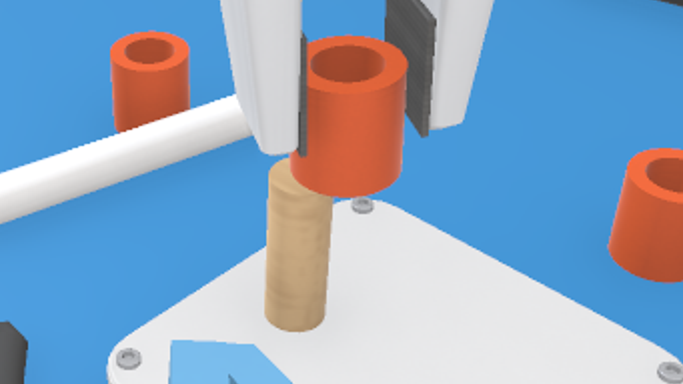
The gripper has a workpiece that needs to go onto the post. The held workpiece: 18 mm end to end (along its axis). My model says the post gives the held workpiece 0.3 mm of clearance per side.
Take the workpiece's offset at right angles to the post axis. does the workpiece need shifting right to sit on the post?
no
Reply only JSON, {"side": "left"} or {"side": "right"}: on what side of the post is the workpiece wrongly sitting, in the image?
{"side": "right"}
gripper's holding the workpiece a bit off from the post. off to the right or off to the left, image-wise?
to the right
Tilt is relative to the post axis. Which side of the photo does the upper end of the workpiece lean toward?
The left.
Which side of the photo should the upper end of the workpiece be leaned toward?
The right.
